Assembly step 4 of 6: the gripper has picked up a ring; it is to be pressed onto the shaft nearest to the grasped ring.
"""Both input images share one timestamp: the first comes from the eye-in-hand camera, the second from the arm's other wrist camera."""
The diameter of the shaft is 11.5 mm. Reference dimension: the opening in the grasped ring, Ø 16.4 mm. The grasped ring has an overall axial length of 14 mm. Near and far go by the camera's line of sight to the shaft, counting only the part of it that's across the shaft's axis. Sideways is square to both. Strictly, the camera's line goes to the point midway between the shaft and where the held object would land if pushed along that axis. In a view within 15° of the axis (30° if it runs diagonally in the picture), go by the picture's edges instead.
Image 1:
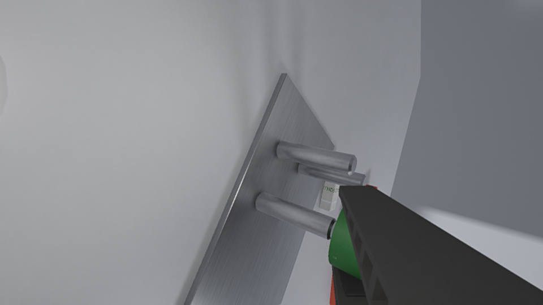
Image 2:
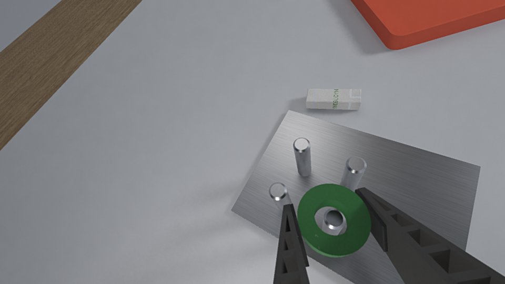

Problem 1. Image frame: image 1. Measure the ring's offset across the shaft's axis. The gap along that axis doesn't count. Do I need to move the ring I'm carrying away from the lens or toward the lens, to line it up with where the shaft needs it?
I need to move it away from the lens.
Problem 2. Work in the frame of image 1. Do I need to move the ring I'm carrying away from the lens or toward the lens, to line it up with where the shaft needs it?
I need to move it away from the lens.
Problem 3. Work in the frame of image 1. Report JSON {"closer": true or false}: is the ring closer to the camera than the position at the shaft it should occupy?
{"closer": true}
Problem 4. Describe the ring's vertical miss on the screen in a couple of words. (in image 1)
Too far up
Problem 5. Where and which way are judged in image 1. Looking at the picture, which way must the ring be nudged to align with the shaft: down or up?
Down
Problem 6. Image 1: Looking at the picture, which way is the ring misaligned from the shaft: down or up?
Up
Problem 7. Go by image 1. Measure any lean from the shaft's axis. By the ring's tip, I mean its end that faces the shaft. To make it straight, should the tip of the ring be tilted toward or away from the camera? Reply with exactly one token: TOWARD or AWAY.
AWAY
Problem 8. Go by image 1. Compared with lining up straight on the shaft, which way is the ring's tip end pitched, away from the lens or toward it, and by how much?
Toward the lens, 1.6°
